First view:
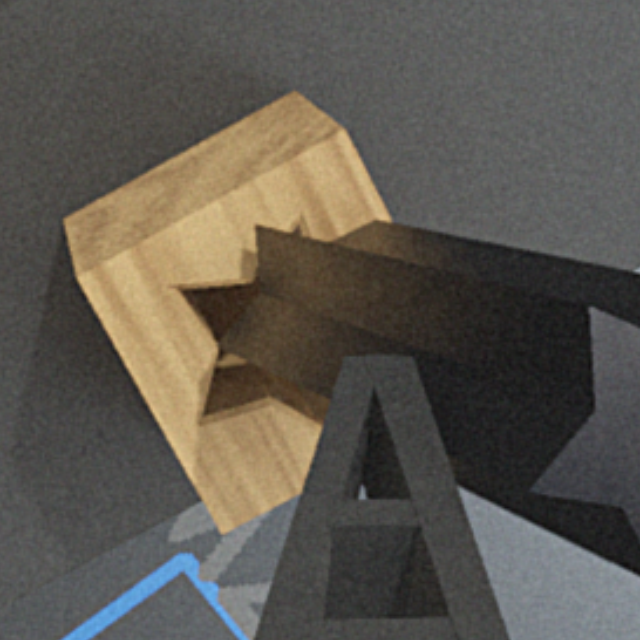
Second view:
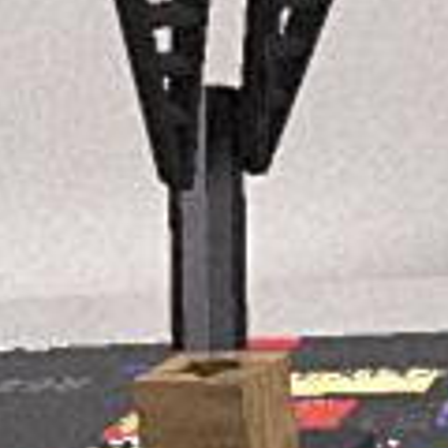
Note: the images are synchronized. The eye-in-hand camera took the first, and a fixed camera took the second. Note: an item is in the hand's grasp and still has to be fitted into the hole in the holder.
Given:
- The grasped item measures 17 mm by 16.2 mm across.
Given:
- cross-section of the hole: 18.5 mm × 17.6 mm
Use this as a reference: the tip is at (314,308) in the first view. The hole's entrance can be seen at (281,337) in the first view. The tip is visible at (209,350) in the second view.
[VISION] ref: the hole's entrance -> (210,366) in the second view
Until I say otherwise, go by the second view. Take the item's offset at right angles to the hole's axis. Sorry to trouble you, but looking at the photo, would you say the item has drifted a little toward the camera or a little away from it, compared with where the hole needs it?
away

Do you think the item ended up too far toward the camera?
No

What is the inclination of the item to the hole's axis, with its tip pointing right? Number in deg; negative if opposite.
-5

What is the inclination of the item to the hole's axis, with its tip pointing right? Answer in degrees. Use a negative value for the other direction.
-5

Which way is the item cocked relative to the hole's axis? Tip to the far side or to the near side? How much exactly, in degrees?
Near side, 11 deg

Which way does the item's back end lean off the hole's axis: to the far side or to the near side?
Far side
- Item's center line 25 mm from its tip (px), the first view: (435,350)
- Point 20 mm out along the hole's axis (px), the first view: (320,401)
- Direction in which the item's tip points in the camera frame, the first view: [-0.21, -0.18, 0.96]
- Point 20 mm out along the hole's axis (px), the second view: (200,277)
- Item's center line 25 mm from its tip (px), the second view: (207,236)
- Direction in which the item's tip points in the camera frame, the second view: [0.02, 1.00, 0.00]
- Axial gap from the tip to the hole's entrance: 2.8 mm
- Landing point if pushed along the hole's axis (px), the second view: (210,362)
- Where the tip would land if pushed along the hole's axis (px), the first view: (309,301)

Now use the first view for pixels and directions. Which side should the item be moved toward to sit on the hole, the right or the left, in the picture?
left

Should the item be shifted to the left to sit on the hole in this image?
Yes
